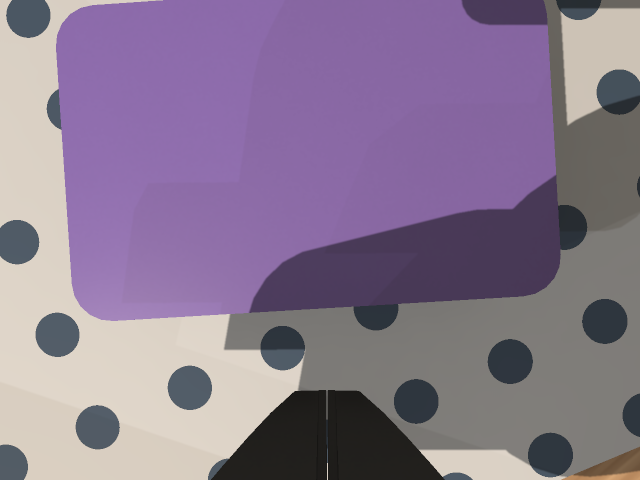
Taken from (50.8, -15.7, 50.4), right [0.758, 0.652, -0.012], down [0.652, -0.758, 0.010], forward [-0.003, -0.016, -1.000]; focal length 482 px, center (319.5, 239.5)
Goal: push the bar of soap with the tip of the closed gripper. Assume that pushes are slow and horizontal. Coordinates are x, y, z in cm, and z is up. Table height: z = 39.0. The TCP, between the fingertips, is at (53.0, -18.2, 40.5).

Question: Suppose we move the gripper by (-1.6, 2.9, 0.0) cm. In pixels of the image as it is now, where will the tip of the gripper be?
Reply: (361, 241)

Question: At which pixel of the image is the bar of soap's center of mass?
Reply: (309, 161)

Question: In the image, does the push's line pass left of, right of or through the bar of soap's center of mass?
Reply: Right of it

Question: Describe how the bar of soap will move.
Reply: It slides, and turns counterclockwise by about 5° (seen from above).

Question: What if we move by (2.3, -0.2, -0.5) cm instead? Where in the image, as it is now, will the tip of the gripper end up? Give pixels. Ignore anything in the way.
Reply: (401, 465)

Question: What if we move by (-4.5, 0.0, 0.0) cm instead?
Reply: (162, 256)

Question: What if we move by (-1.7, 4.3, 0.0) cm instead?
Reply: (400, 185)
